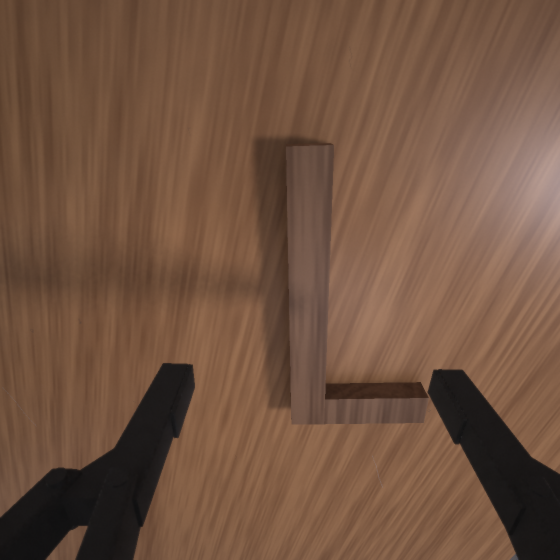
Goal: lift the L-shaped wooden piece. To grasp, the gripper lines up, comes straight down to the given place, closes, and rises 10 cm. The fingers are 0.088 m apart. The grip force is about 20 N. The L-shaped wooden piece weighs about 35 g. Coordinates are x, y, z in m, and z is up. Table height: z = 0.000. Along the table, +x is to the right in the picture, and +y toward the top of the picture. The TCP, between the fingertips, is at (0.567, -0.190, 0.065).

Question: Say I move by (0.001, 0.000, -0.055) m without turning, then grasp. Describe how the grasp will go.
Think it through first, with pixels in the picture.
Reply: Open fingertips: (220, 302) and (390, 306)
Their height above the table: 0.010 m
Way in: clear.
The fingers overlap it by 0.003 m from their tips.
Width at the pads: 0.020 m
Once gripped, the pads press on it head-on.
Weight: about 35 g
Center of mass: (327, 335), 0.024 m horizontally from the middle of where it's gripped
The pads can hold that.
Answer: It's held firmly, and lifts cleanly.
